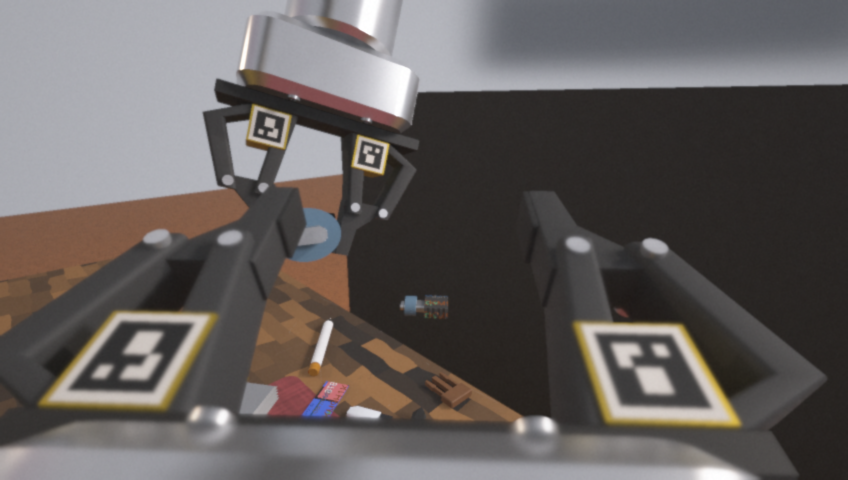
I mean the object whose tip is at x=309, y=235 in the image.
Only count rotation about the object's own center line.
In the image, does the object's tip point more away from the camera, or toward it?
Toward

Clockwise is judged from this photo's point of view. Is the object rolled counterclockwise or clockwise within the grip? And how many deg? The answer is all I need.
Counterclockwise, 17°

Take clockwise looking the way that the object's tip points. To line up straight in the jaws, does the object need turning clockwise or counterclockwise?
Counterclockwise
